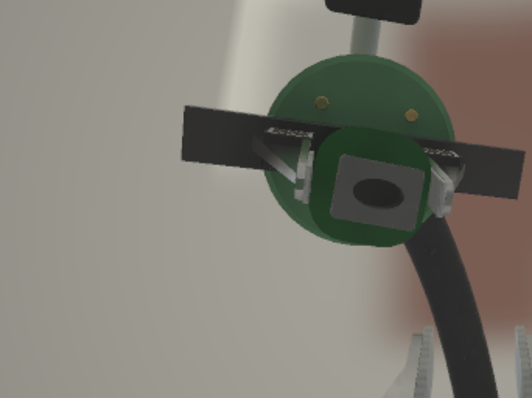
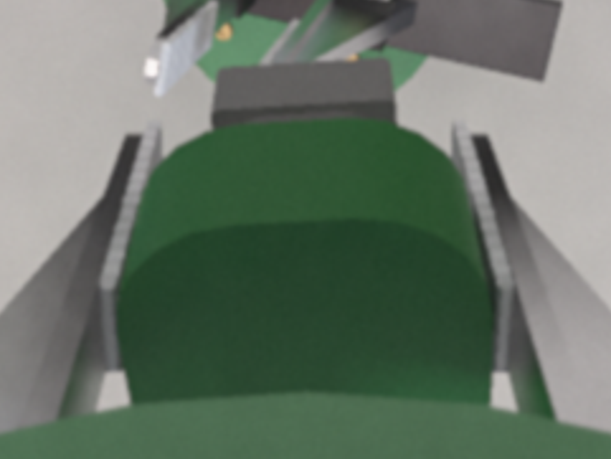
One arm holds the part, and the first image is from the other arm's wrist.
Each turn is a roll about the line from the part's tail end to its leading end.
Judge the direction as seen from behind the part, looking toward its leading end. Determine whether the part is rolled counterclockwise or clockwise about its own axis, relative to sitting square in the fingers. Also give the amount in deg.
Counterclockwise, 4°
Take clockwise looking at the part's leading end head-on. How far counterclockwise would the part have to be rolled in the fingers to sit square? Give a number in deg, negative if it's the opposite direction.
4
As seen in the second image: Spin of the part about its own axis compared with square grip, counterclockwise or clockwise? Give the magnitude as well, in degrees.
Counterclockwise, 4°
